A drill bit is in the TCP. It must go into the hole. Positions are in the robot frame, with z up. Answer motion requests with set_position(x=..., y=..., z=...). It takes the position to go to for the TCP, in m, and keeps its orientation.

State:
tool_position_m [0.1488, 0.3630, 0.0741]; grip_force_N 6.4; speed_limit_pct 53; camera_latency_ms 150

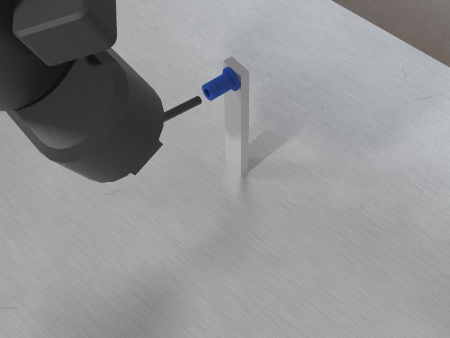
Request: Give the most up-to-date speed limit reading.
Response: 53%
